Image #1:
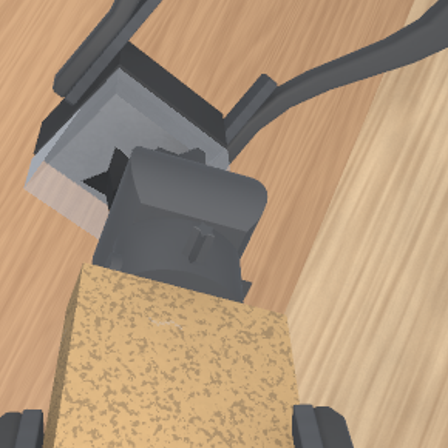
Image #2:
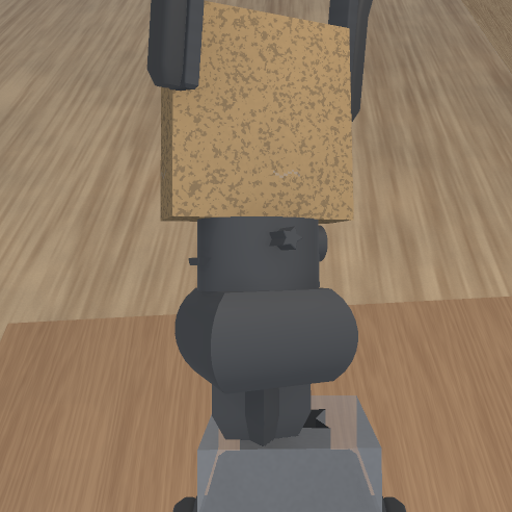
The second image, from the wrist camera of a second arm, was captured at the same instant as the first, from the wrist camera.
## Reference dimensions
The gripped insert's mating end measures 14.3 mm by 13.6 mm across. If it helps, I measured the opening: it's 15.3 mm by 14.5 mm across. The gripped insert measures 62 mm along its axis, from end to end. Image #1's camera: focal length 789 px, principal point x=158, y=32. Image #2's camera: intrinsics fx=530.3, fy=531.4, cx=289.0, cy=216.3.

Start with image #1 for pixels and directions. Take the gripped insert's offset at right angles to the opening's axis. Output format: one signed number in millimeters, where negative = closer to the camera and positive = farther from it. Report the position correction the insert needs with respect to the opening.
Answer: 4.0

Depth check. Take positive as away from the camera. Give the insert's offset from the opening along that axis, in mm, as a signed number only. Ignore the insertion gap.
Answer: -4.0

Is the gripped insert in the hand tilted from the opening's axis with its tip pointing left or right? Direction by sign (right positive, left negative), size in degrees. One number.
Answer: 1.1

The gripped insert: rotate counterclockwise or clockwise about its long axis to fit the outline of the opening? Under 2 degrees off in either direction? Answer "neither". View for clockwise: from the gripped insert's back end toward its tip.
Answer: Clockwise

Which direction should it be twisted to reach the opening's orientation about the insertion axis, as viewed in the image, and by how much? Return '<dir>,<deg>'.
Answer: clockwise,23.2

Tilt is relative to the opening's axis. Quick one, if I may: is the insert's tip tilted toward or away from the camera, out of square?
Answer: Toward

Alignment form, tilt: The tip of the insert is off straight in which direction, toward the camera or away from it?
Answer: The tip is off straight by 2.2° toward the camera.

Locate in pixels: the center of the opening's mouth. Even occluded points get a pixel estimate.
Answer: x=127, y=184

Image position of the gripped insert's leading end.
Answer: x=177, y=169

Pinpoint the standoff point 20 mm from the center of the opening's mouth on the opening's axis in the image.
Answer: x=121, y=263

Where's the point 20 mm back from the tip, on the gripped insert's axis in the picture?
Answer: x=176, y=251

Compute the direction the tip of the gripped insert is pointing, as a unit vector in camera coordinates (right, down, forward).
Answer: [0.03, -0.45, 0.89]

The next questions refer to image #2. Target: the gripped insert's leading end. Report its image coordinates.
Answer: x=261, y=433

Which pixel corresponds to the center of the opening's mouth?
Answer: x=288, y=418

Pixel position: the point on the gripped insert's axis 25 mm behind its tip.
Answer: x=259, y=263

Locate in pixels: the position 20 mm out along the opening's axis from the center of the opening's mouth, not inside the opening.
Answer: x=288, y=295

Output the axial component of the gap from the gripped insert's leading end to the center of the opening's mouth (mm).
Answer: 0.7

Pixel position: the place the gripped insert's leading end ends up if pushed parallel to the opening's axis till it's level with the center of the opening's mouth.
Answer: x=261, y=438

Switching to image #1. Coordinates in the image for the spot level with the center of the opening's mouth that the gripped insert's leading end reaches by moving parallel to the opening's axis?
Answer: x=177, y=166

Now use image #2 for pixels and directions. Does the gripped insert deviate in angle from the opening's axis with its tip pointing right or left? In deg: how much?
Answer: 0.5 degrees right

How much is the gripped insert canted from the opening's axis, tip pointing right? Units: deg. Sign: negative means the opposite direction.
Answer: 0.5

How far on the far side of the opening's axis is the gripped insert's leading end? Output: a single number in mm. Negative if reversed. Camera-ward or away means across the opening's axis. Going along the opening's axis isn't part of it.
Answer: -8.5

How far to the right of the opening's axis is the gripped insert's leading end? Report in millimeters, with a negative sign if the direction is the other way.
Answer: -4.2

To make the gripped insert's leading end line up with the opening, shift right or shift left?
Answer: Right
